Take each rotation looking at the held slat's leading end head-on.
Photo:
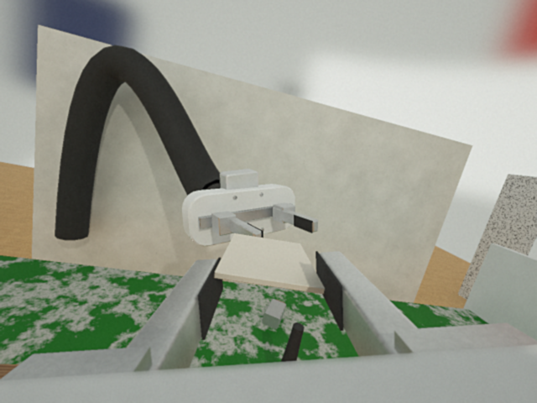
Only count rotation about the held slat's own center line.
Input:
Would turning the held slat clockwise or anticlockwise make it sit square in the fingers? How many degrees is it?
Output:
12.6° clockwise
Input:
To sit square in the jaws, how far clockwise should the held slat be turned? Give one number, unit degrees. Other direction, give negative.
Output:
12.6
